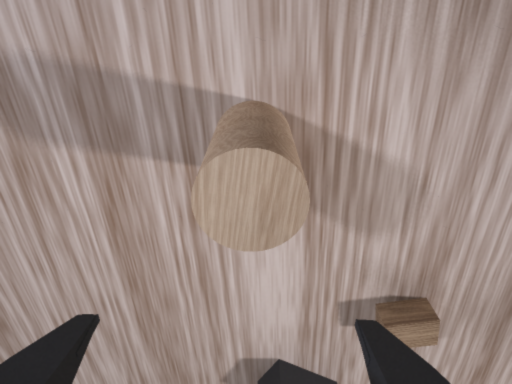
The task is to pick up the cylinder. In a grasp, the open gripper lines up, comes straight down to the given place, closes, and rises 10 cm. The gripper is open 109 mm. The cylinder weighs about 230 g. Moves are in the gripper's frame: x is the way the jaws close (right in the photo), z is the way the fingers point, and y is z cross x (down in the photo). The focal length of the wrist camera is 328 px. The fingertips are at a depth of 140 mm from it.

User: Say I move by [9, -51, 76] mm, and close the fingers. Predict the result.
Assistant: It slips out as the fingers close.

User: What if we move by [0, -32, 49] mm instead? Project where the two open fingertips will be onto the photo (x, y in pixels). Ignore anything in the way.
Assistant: [127, 196] and [340, 201]

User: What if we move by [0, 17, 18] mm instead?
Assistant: [121, 313] and [340, 318]
